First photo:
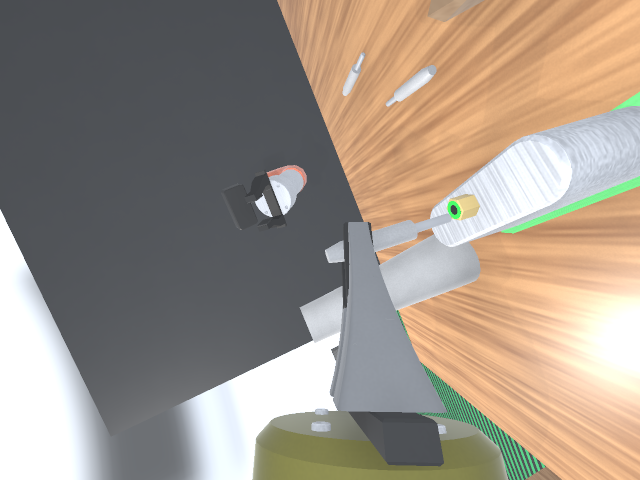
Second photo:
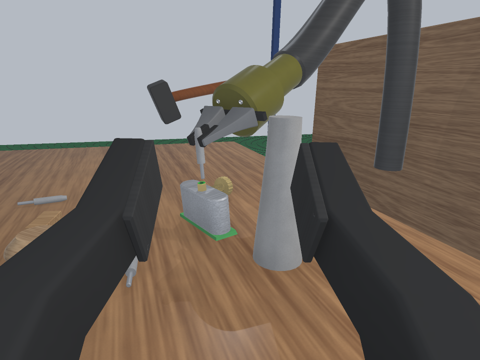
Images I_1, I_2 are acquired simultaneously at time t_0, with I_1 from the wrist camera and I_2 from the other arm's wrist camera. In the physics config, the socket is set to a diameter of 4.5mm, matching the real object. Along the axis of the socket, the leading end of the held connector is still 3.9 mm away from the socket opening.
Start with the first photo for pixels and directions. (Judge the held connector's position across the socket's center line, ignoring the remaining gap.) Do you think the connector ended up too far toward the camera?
Yes

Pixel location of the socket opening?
(453, 209)

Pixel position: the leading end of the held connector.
(449, 217)

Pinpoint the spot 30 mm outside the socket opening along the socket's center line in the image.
(391, 229)

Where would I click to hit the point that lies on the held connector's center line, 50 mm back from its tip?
(340, 252)

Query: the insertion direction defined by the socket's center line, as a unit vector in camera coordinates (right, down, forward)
[0.95, -0.29, 0.11]

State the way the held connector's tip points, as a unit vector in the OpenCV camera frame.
[0.95, -0.29, 0.11]

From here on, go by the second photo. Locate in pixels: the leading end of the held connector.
(202, 178)

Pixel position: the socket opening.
(201, 182)

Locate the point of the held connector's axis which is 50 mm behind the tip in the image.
(198, 133)

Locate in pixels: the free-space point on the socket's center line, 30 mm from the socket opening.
(198, 156)

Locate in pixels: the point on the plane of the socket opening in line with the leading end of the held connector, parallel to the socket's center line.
(203, 182)

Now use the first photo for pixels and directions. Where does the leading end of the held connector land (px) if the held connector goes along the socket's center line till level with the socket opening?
(457, 214)

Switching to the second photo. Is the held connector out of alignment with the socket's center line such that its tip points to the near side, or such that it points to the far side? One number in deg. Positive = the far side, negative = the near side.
0
